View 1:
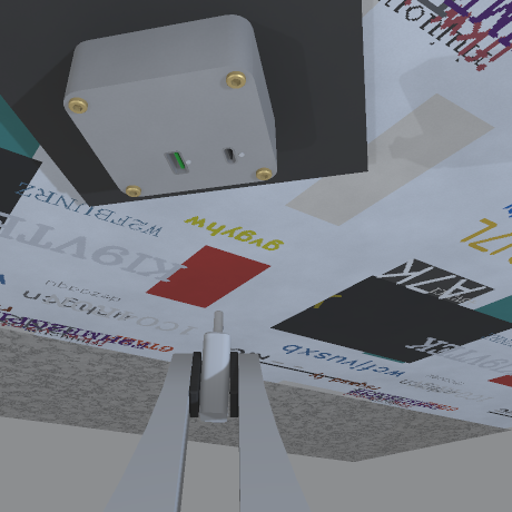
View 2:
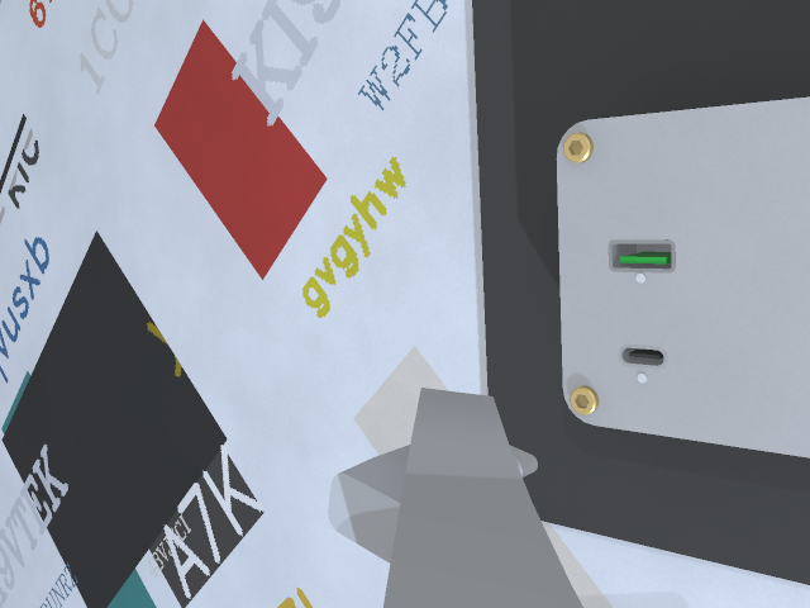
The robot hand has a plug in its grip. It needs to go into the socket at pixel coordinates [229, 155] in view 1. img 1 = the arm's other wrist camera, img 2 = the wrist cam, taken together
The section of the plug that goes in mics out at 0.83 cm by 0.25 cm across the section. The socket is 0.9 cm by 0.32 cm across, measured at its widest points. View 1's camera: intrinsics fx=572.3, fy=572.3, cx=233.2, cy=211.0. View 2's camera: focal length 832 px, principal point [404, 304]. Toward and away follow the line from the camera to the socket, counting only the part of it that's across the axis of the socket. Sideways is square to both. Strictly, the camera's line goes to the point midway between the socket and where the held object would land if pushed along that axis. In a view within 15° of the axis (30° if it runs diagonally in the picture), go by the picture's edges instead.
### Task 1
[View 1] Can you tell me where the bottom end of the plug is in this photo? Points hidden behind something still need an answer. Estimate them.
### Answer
[218, 315]
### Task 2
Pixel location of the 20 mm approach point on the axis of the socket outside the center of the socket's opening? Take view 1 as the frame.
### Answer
[229, 200]
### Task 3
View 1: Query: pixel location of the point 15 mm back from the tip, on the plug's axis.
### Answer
[216, 366]
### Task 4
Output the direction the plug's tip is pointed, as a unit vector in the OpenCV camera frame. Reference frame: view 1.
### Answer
[0.04, -0.85, 0.53]
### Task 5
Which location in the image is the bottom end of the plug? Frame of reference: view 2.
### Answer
[512, 454]
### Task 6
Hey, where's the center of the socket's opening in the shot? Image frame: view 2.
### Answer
[642, 356]
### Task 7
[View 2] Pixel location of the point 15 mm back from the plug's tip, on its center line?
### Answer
[444, 484]
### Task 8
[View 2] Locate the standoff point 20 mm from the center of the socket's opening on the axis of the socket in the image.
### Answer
[597, 376]
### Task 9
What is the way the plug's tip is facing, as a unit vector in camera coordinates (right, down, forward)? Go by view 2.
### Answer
[0.64, -0.10, 0.76]
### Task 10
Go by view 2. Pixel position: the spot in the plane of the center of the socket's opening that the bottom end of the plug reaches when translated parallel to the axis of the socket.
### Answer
[696, 358]
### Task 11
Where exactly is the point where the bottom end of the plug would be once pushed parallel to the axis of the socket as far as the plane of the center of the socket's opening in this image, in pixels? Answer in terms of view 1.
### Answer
[221, 137]
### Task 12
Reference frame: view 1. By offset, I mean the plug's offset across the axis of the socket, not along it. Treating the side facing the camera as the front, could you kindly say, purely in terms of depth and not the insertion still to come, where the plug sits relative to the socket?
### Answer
In front of it
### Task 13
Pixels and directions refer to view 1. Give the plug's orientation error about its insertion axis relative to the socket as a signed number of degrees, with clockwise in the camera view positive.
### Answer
12.5°
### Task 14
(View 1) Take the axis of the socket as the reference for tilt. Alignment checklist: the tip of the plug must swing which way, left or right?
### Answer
left
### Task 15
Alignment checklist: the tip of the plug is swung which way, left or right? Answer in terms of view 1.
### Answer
right
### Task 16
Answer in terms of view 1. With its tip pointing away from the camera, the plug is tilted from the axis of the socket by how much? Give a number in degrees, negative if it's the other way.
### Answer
-0.9
